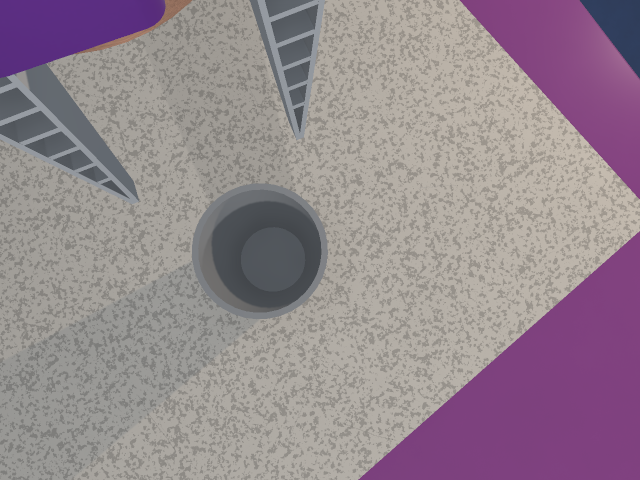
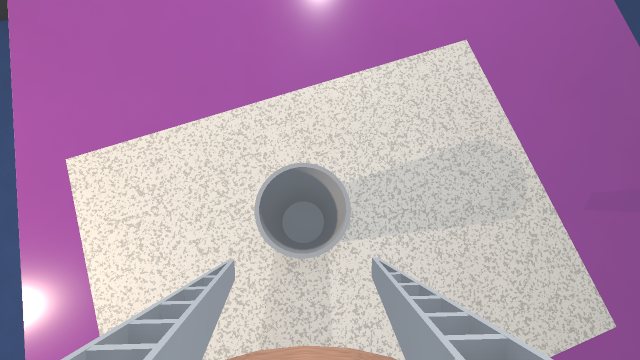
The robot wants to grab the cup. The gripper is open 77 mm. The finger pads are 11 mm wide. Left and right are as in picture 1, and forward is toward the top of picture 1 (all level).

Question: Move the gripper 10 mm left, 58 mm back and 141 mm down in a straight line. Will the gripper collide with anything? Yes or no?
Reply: Yes
